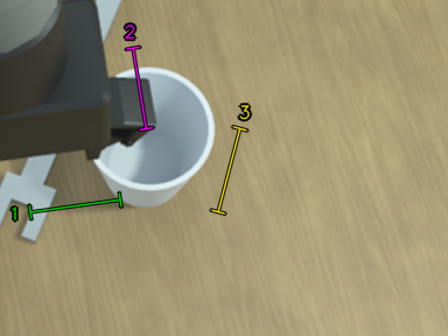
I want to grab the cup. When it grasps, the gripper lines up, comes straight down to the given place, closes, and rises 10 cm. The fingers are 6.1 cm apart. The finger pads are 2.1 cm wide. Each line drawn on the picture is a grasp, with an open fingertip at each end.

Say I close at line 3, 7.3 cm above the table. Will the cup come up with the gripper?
No.
